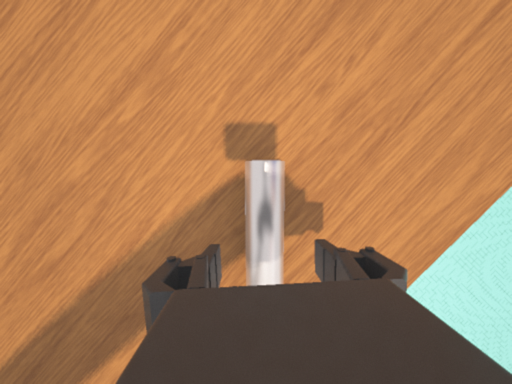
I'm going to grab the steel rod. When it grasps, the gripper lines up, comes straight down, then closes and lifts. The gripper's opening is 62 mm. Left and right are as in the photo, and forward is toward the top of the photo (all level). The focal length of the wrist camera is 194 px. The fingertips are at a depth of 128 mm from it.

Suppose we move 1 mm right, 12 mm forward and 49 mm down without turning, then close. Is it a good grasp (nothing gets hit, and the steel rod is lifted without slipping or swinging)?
Yes.
